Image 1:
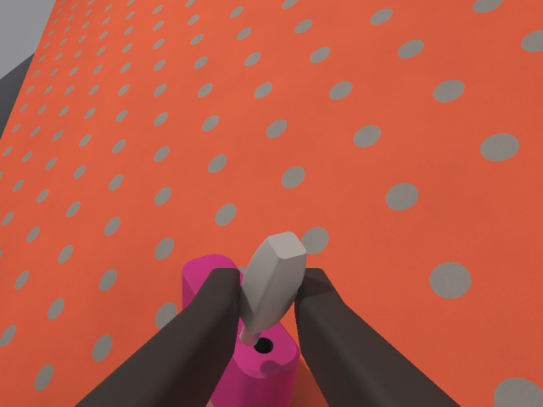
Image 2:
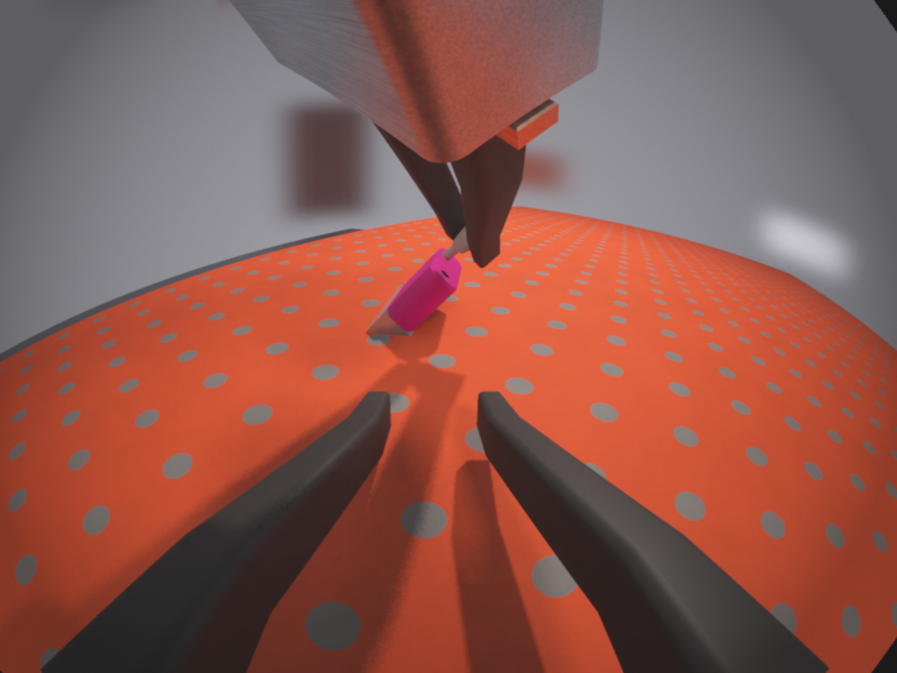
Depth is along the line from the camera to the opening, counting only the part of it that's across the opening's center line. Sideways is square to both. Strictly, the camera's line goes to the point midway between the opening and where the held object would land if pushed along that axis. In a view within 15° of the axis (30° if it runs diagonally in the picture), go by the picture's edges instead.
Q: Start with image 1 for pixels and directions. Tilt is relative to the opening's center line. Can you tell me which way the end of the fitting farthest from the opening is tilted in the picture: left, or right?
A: Right
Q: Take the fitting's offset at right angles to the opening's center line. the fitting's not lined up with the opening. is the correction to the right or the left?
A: to the right
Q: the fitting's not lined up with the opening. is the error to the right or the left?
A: to the left
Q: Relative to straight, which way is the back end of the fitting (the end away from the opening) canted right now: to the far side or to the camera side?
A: Camera side
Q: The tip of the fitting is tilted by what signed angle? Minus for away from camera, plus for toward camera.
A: -9°
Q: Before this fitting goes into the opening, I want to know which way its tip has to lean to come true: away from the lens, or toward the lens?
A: Toward the lens
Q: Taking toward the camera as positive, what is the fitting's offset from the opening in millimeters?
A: 4.9 mm
